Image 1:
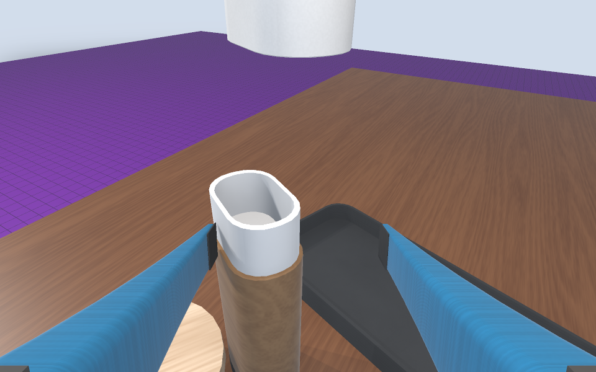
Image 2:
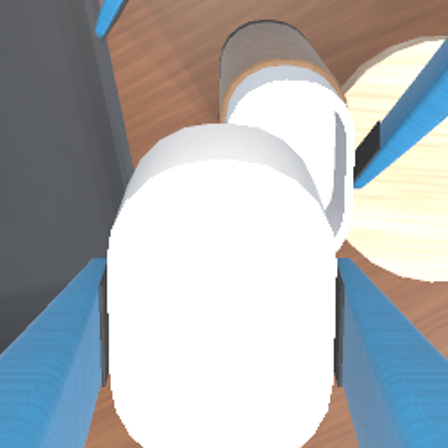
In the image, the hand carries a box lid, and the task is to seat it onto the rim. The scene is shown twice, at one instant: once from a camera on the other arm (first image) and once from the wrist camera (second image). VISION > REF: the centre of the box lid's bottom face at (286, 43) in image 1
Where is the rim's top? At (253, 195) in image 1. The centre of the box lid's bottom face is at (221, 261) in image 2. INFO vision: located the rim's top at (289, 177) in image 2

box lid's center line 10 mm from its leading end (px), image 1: (286, 13)
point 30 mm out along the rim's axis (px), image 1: (249, 132)
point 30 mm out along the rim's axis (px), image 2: (299, 212)
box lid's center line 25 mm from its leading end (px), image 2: (221, 314)
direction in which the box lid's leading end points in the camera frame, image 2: [0.00, -0.23, 0.97]
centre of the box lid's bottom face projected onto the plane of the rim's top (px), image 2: (221, 176)
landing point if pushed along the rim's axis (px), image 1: (286, 186)

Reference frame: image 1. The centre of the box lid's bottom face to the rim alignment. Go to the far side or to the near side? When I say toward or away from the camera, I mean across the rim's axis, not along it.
near side

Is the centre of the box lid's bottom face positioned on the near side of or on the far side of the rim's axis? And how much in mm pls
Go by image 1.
far side, 7.5 mm

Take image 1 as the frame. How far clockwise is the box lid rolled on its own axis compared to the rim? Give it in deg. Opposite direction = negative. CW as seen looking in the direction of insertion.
-1

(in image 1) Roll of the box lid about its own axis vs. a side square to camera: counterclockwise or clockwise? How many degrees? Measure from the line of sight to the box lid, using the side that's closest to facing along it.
counterclockwise, 30 degrees
